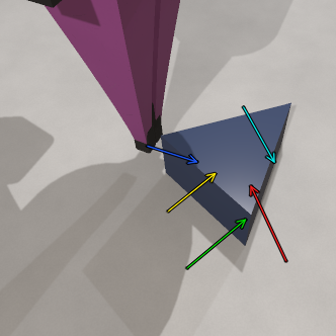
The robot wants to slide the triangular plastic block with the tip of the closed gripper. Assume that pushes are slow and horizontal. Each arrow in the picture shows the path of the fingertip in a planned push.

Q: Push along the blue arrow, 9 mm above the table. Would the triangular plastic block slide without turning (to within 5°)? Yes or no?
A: No
